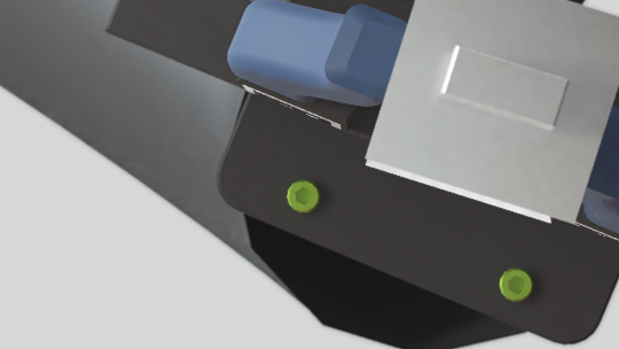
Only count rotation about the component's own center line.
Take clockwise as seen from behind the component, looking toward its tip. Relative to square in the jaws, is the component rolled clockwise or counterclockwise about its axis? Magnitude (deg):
Clockwise, 5°
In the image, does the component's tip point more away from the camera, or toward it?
Toward
